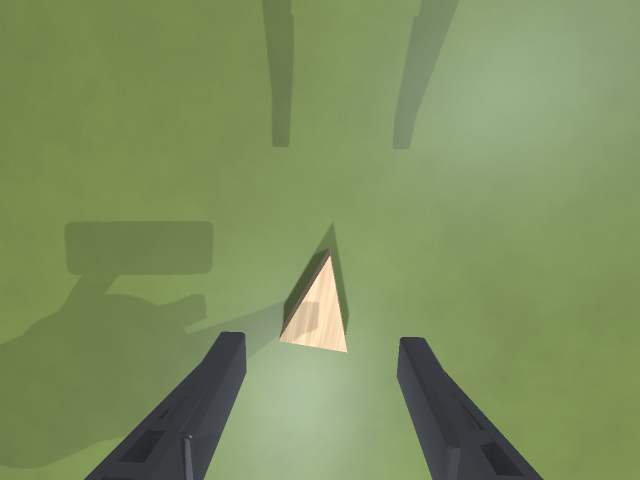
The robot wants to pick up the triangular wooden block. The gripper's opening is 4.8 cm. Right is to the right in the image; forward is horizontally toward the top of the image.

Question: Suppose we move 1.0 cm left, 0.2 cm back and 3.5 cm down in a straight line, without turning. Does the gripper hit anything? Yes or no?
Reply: No
